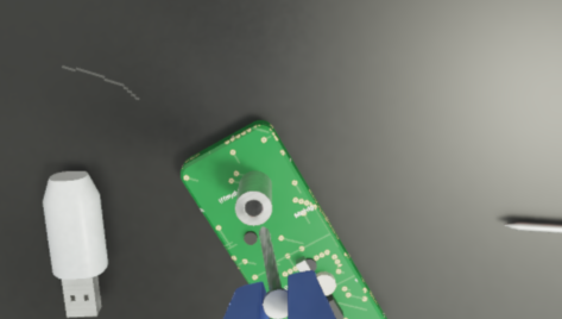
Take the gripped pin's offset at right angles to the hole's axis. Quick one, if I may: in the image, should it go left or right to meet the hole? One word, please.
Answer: left
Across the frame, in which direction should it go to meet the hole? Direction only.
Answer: left
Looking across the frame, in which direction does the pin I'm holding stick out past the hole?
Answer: To the right.
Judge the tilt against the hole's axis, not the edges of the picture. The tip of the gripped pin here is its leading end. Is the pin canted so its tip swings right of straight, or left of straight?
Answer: Left
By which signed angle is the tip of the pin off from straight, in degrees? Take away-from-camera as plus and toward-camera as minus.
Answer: +5°
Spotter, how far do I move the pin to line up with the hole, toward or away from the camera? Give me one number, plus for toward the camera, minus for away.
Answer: +3 mm
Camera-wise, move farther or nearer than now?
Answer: Nearer
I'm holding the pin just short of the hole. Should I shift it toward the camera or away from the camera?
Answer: I should shift it toward the camera.
